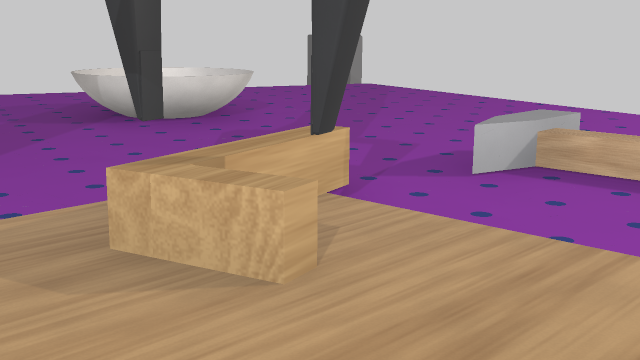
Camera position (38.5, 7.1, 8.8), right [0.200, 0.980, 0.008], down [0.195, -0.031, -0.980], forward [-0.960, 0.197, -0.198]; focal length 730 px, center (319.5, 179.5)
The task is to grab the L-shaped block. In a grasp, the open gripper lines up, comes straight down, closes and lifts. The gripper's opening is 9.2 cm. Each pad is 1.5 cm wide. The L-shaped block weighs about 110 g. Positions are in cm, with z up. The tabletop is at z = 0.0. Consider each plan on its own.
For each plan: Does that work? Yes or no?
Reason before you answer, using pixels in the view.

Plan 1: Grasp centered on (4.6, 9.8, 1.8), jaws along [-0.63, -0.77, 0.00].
Open fingertips: (155, 173) and (318, 193)
Their height above the table: 1.8 cm
Way in: clear.
The fingers overlap it by 1.6 cm from their tips.
Width at the pads: 2.3 cm
Once gripped, the pads press on it head-on.
Weight: about 110 g
Center of mass: (246, 186), 1.1 cm horizontally from the middle of where it's gripped
The pads can hold that.
Answer: Yes

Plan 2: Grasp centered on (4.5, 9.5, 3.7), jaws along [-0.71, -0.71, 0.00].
Open fingertips: (154, 134) and (305, 152)
Their height above the table: 3.7 cm
Way in: clear.
Between the pads: nothing. They close 0.3 cm short of it.
Answer: No
